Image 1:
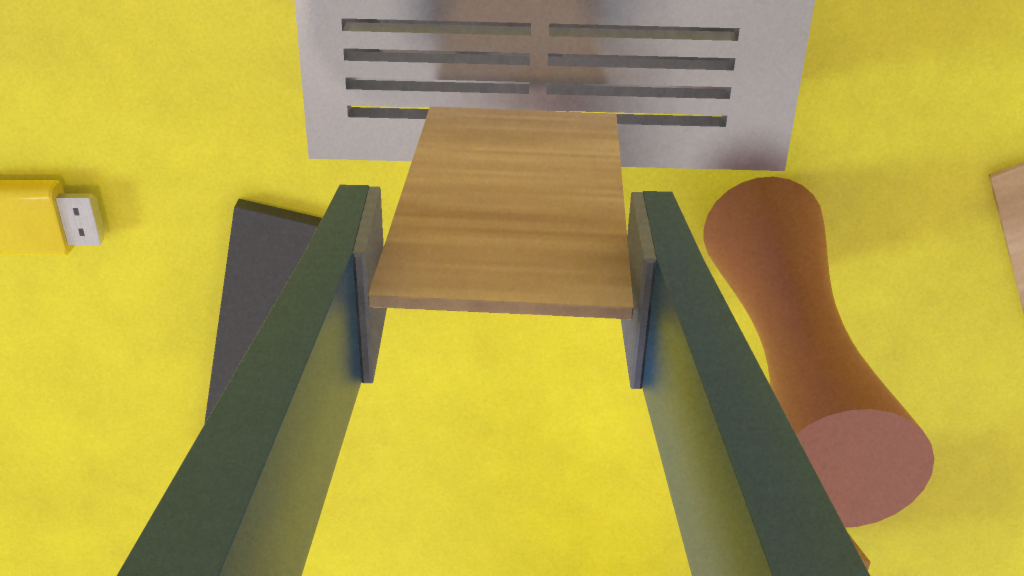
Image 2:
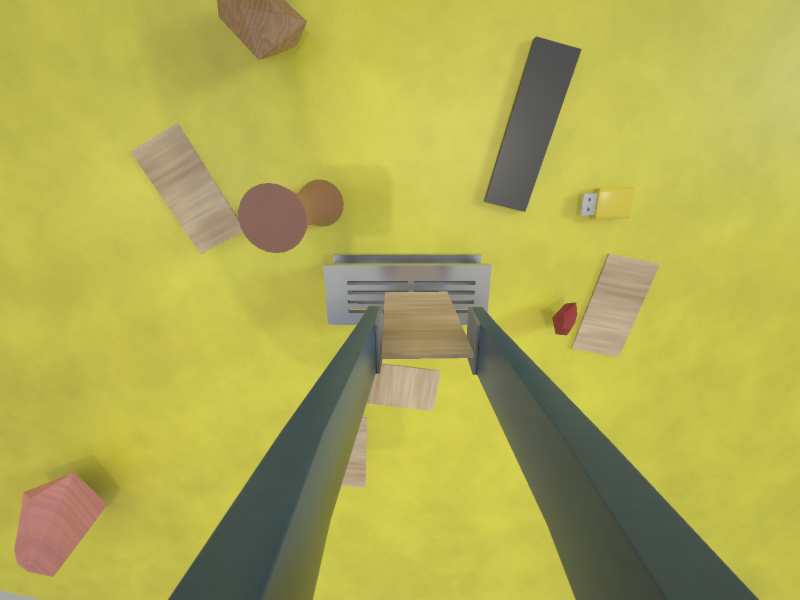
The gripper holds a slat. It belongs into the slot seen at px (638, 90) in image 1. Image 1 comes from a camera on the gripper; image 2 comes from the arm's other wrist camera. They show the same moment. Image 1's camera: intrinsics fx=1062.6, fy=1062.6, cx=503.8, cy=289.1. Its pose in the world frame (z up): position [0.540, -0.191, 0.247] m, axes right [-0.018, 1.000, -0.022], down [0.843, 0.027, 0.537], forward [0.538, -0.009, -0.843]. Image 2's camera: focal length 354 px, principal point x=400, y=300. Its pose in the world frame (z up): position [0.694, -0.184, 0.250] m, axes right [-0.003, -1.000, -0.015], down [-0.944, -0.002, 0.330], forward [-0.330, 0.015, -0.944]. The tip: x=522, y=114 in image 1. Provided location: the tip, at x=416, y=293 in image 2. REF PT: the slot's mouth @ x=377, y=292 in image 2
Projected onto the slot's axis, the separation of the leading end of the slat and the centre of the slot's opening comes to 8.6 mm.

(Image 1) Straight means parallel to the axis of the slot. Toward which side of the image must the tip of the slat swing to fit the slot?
Left
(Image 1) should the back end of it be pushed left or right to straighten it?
right
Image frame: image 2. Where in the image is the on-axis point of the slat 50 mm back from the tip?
x=422, y=329
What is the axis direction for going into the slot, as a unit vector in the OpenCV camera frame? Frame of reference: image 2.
[0.02, -0.33, 0.94]
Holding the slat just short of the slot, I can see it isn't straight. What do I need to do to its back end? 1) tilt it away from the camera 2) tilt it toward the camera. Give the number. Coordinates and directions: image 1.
1
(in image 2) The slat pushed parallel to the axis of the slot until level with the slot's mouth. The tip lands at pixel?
x=415, y=289
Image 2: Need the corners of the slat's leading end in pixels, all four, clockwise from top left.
x=384, y=292, x=447, y=291, x=447, y=294, x=385, y=295
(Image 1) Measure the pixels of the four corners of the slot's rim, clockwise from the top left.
x=546, y=82, x=731, y=87, x=729, y=99, x=546, y=94
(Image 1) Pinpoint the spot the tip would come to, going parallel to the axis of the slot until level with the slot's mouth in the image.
x=523, y=98
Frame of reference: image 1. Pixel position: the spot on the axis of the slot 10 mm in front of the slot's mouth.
x=642, y=109
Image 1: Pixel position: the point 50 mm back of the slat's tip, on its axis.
x=509, y=225
